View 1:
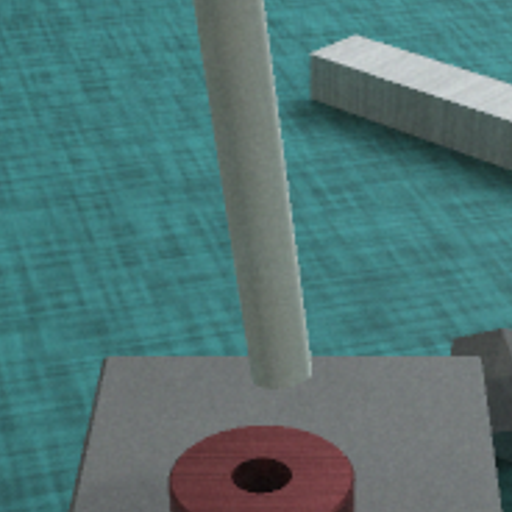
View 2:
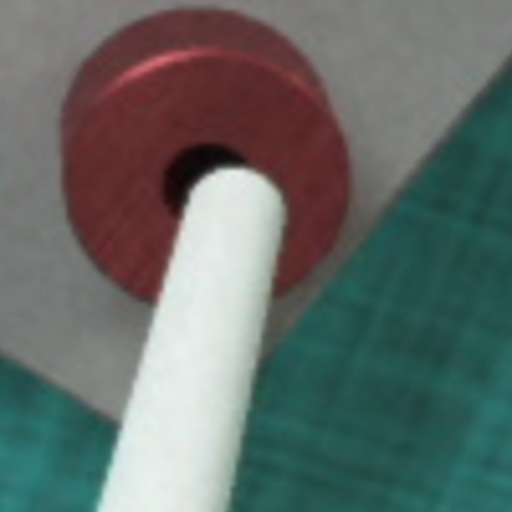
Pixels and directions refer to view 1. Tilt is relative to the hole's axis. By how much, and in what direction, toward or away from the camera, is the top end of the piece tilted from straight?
8° away from the camera
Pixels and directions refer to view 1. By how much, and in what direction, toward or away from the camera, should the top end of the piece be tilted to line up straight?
8° toward the camera
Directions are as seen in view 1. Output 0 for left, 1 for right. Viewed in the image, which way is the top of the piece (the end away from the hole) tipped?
0
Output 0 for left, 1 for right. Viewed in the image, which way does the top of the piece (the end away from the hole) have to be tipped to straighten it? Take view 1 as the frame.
1
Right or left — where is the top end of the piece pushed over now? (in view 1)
It is pushed over to the left.
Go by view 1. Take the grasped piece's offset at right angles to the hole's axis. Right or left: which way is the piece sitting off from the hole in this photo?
right
